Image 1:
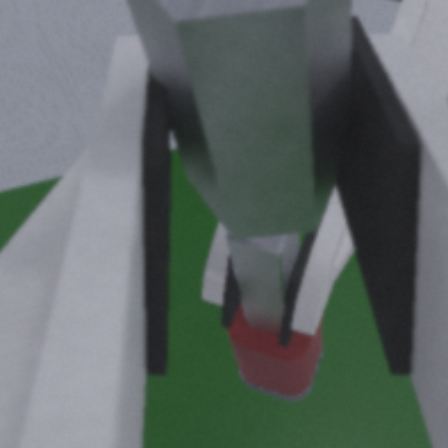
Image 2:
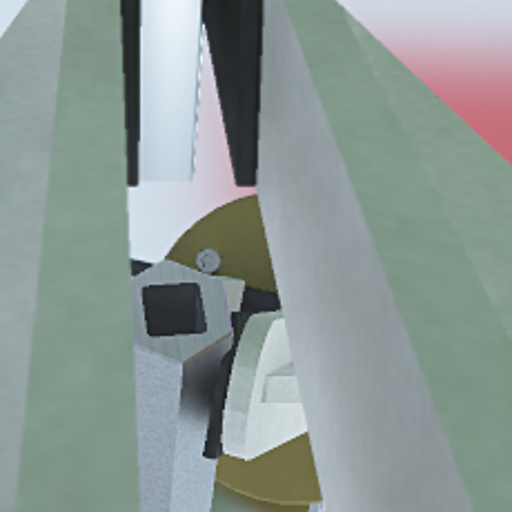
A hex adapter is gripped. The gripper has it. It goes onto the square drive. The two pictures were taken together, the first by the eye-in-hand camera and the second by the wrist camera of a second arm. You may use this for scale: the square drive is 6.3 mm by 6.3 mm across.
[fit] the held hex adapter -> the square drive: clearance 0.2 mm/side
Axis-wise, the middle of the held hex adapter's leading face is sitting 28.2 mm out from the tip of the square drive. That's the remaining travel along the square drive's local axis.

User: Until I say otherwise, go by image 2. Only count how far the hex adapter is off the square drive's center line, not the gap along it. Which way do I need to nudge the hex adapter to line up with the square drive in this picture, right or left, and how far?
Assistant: Left, 2.3 mm

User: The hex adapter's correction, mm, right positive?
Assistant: -2.3 mm

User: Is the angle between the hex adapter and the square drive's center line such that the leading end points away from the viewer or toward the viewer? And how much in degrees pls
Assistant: 0°

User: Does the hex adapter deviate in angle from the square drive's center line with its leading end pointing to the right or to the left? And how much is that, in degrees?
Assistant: right, 1°

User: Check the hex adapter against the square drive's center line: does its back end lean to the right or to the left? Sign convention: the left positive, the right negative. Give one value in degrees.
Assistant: +1

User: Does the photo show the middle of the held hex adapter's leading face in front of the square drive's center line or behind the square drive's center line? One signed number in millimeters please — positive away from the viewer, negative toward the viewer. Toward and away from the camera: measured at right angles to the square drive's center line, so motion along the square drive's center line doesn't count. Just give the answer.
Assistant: +2.7

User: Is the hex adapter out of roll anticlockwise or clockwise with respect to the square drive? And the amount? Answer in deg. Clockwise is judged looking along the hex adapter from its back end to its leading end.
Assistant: clockwise, 6°

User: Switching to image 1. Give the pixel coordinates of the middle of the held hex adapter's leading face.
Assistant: (267, 169)

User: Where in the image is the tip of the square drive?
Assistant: (261, 218)

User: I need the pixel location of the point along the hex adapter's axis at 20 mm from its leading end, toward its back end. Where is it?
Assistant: (255, 91)

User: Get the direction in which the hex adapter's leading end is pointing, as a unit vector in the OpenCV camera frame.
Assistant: [0.13, 0.35, 0.93]

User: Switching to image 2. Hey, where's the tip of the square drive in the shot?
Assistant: (159, 159)

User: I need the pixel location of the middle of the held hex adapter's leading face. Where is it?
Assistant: (173, 309)

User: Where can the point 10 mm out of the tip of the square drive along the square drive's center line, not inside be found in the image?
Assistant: (156, 224)

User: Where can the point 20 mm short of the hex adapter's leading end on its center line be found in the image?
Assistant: (166, 406)

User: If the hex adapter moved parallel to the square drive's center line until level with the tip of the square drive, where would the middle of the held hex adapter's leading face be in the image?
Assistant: (183, 139)

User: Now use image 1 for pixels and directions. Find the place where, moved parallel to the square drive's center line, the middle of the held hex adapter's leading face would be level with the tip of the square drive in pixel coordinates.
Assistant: (275, 247)
